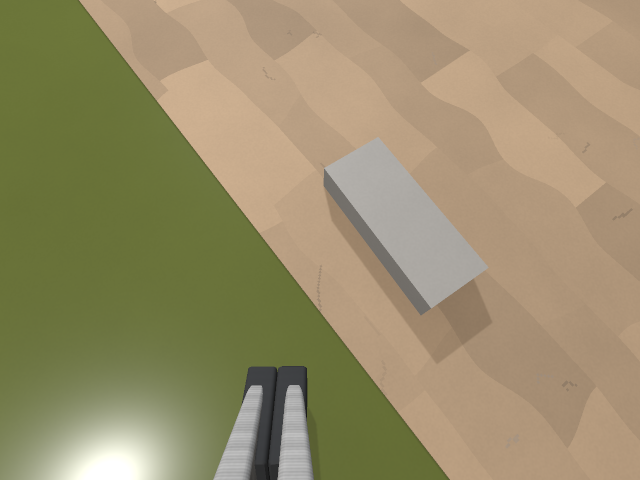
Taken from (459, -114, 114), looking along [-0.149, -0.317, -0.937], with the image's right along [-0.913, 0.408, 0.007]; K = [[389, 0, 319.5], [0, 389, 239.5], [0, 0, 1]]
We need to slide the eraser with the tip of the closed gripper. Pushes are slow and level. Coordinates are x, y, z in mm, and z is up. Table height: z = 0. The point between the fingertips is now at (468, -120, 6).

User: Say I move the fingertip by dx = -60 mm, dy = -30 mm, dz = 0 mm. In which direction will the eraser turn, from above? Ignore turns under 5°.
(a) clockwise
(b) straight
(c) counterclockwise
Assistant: c

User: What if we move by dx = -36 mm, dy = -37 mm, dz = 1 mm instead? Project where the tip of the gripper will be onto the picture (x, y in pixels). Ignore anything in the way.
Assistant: (344, 209)
